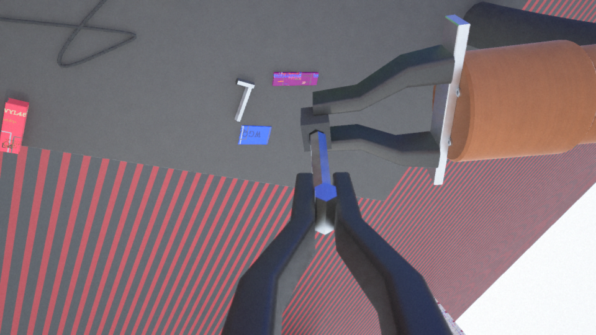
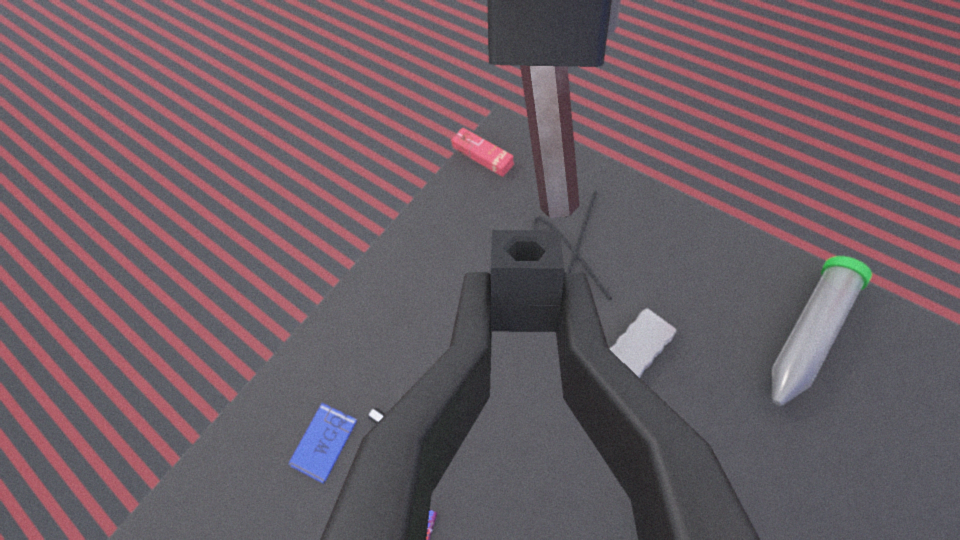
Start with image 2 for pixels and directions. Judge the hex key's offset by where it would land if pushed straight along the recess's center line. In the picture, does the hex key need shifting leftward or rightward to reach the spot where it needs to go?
It needs shifting leftward.

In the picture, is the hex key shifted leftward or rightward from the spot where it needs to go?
It's shifted rightward.

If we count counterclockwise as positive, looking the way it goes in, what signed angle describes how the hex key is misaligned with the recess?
-5.6°

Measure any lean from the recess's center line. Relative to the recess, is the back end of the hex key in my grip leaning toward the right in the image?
No
